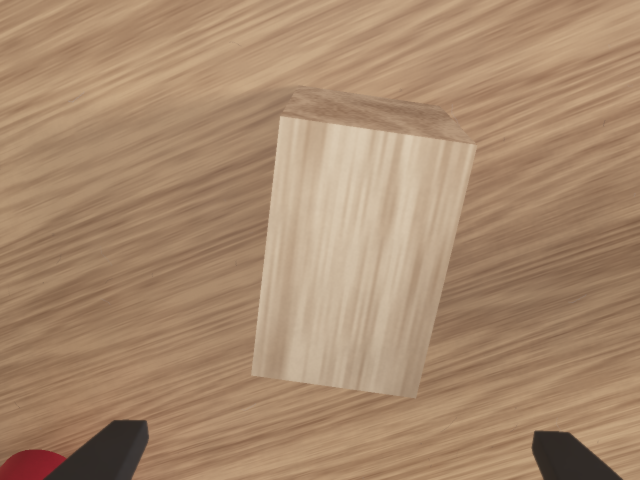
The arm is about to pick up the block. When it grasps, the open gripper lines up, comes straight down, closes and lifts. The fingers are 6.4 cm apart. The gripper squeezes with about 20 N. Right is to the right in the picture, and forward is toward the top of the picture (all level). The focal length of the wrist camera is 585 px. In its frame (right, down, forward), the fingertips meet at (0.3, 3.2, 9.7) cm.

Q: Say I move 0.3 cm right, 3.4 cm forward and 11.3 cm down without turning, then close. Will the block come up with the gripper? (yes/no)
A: no

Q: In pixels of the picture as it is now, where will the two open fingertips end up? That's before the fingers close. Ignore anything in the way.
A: (255, 113) and (452, 114)

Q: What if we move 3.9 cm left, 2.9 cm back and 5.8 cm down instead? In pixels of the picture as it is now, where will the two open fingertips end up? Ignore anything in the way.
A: (87, 372) and (314, 377)
